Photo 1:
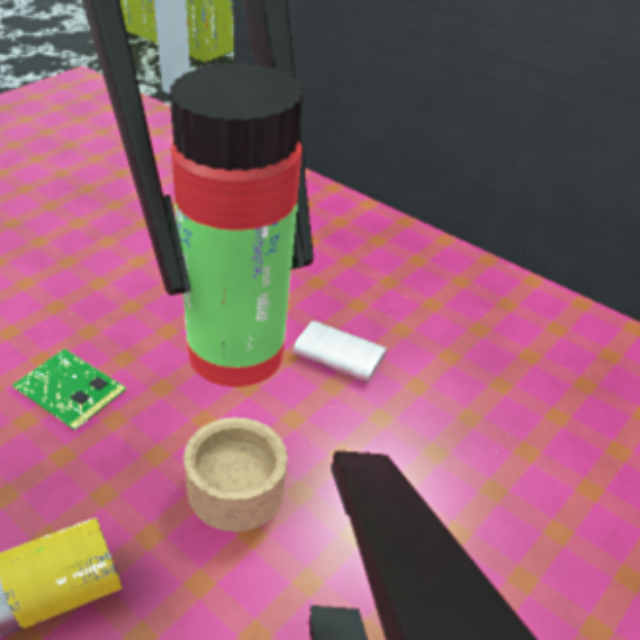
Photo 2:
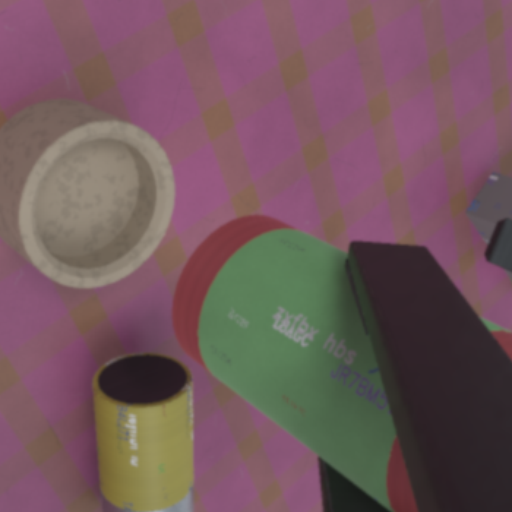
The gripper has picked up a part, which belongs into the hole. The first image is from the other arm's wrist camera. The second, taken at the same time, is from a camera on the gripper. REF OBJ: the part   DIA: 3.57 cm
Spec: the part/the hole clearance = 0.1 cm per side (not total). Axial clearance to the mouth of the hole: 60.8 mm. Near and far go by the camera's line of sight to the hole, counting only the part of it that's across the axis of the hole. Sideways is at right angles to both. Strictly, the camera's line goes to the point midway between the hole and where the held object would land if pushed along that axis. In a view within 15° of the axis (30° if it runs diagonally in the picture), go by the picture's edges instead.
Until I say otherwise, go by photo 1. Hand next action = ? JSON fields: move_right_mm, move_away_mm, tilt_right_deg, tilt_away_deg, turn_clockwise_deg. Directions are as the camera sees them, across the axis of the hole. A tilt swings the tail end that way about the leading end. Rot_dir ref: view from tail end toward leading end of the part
{"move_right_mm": -0.2, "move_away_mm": -0.4, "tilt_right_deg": 0, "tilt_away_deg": 0, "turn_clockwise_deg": 0}
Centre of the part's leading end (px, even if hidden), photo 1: [235, 357]
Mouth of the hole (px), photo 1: [235, 456]
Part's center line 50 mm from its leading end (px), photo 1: [235, 235]
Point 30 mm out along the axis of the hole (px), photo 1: [235, 412]
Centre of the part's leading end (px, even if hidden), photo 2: [234, 289]
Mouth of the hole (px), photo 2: [102, 207]
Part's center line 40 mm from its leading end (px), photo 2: [365, 369]
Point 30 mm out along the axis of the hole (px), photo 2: [160, 243]
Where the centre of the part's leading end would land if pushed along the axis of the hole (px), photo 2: [101, 206]
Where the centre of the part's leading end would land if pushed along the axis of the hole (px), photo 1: [236, 455]
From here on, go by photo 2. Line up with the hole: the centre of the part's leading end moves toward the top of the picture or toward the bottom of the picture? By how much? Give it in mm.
0.0 mm
